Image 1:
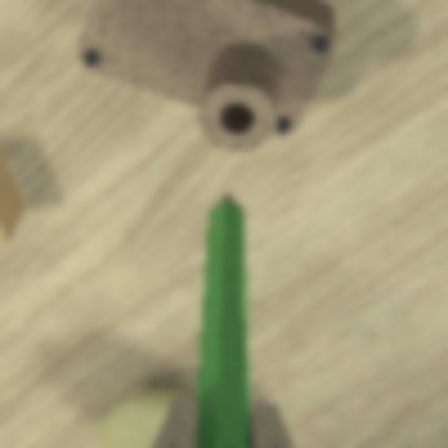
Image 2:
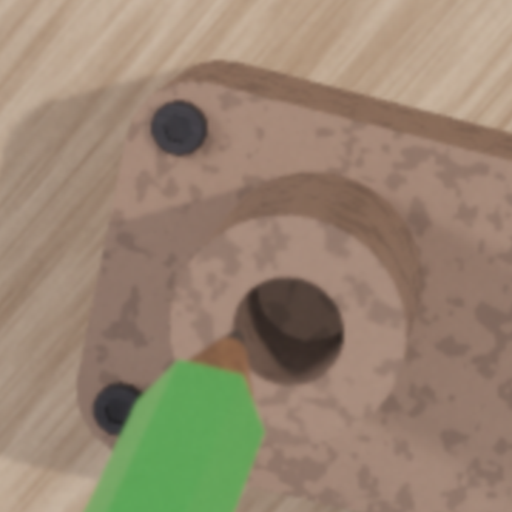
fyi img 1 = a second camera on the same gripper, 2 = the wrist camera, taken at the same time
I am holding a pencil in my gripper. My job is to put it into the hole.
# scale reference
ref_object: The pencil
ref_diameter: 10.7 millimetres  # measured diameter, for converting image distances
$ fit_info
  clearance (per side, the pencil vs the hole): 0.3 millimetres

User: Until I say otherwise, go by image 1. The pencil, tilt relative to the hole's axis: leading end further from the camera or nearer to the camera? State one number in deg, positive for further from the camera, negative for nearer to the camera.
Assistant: 12
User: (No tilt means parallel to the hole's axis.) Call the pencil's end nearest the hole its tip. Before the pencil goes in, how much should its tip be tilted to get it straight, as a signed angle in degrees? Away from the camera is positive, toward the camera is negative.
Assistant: -12°
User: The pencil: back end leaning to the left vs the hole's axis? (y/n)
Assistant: no
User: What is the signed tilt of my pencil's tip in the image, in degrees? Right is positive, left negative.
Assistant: -3°
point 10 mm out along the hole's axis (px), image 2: (278, 351)
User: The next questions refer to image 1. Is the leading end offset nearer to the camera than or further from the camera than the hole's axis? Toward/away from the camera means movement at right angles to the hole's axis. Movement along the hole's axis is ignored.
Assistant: further
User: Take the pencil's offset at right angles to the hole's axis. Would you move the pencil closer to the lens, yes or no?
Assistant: Yes
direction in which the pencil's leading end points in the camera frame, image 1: [-0.03, -0.58, 0.82]
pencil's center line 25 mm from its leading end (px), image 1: (227, 229)
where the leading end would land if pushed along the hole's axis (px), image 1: (238, 137)
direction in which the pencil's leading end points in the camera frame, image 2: [0.00, -0.47, 0.88]
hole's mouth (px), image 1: (237, 118)
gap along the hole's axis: 32.9 mm
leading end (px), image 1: (228, 194)
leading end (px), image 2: (236, 335)
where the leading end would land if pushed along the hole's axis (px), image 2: (275, 270)
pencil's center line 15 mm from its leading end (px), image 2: (206, 405)
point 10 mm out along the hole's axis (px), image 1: (234, 134)
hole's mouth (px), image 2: (288, 331)
